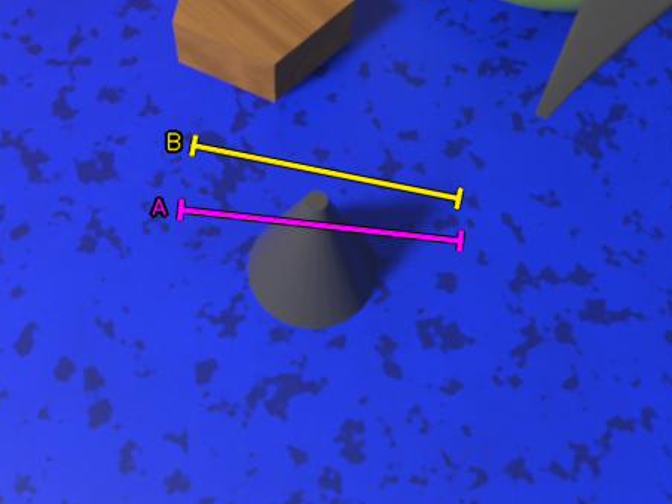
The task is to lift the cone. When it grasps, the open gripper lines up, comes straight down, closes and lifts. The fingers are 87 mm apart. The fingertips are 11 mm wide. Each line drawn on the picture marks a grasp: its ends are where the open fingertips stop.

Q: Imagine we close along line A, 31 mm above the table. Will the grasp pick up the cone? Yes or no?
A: Yes
